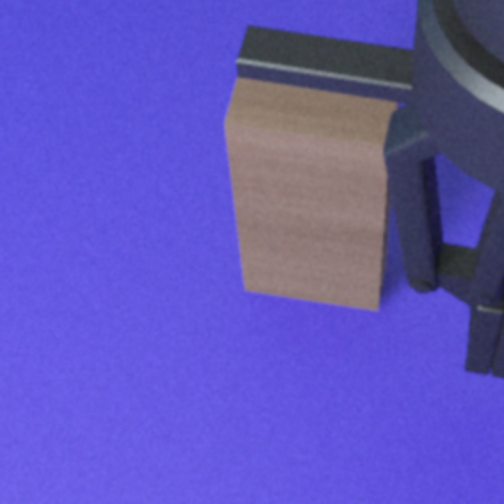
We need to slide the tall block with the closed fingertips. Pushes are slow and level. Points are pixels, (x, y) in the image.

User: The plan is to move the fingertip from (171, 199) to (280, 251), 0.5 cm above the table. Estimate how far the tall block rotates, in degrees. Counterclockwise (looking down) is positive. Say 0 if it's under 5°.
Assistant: 0
